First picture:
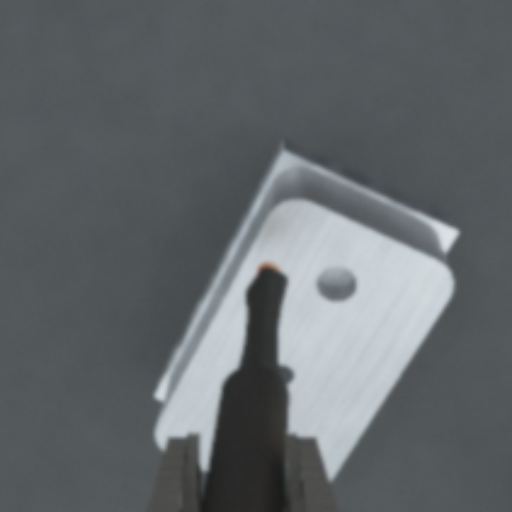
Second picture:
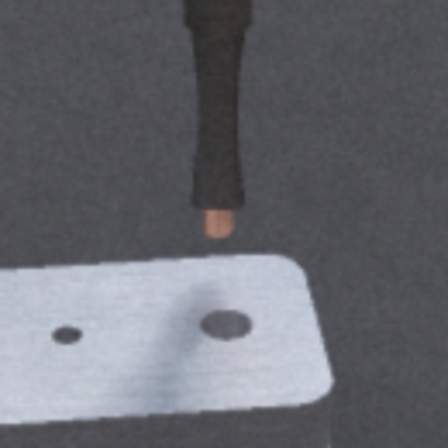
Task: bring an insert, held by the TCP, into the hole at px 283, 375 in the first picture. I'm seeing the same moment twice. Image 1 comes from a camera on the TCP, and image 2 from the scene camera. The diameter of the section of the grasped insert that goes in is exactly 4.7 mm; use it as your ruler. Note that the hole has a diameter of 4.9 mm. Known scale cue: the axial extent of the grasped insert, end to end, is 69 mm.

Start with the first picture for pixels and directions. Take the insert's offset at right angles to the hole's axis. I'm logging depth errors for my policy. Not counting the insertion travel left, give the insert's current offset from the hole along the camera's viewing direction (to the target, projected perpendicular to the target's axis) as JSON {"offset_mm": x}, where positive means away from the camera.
{"offset_mm": -29.1}
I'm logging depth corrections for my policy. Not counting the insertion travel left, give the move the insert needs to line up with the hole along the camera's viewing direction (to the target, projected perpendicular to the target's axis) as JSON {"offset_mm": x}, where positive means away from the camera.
{"offset_mm": 29.1}
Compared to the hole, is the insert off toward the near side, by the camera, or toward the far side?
Toward the near side, 29.1 mm.
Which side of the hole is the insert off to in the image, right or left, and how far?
Left, 4.6 mm
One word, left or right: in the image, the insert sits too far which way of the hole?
left
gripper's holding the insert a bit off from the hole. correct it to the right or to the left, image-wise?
to the right
